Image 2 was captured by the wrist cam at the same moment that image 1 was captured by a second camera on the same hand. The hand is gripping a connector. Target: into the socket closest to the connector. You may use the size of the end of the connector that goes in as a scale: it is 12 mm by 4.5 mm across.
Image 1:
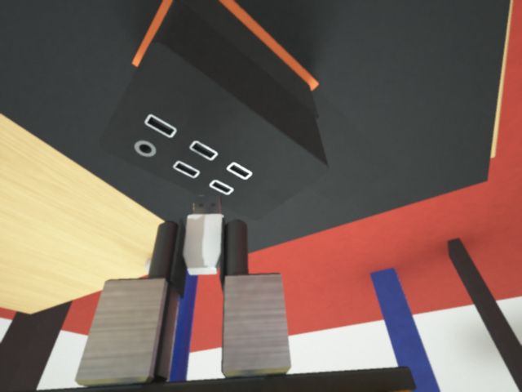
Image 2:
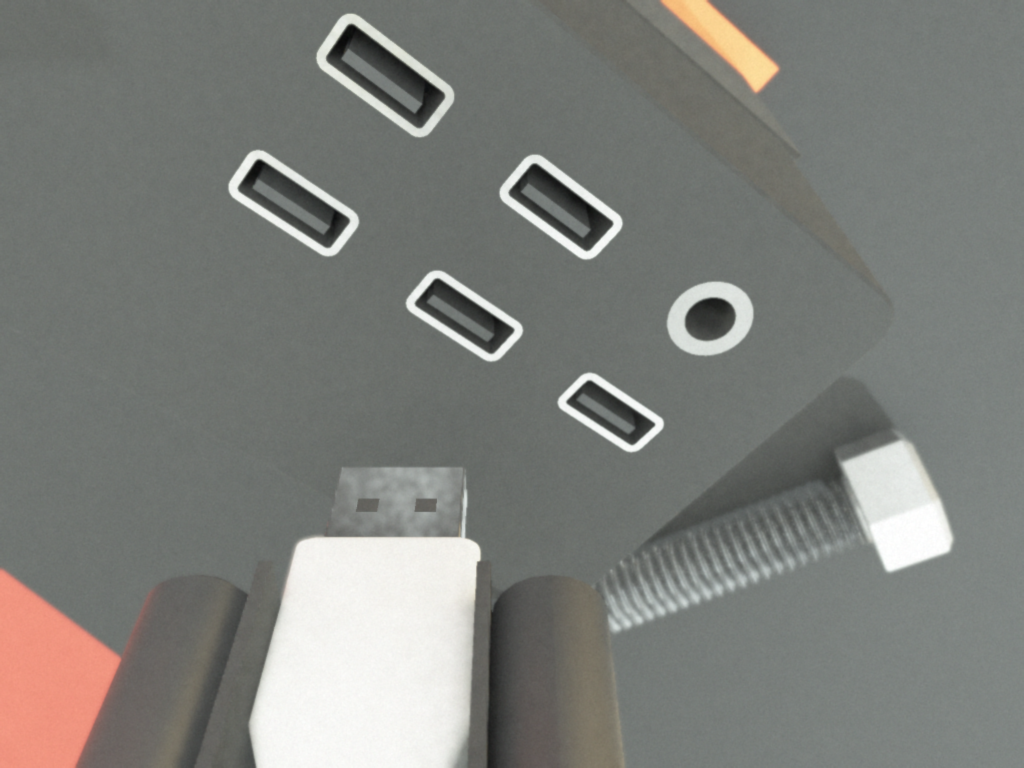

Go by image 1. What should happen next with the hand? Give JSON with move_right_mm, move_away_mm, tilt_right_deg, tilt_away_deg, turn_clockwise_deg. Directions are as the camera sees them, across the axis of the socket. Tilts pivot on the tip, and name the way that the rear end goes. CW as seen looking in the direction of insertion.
{"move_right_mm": -5.5, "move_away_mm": 0.2, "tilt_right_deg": -2, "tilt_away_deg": -1, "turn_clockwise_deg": 39}
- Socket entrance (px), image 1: (203, 150)
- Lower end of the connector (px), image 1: (208, 198)
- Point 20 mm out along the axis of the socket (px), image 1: (199, 177)
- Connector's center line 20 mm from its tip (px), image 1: (205, 235)
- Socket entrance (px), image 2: (465, 317)
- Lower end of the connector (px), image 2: (404, 484)
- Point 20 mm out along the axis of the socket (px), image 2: (462, 412)
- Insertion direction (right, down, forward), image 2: [-0.03, -0.57, 0.82]
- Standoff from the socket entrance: 32.8 mm
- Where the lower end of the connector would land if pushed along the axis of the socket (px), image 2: (421, 311)
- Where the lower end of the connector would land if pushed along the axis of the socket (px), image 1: (213, 152)
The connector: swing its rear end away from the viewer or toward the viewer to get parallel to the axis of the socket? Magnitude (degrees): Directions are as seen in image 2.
1.2° away
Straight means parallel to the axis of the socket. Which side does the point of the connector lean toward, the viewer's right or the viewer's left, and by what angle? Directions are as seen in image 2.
The viewer's right, 1.7°
